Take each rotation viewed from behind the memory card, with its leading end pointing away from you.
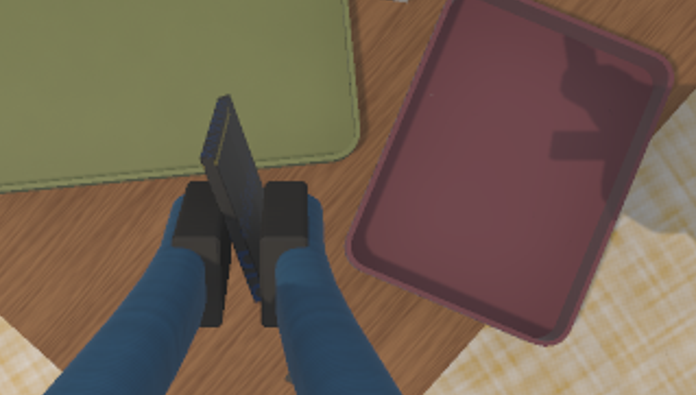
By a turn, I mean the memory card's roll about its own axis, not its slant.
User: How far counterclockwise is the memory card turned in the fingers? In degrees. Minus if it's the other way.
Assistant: 18.1

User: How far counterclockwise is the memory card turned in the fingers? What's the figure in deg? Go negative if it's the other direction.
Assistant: 18.1
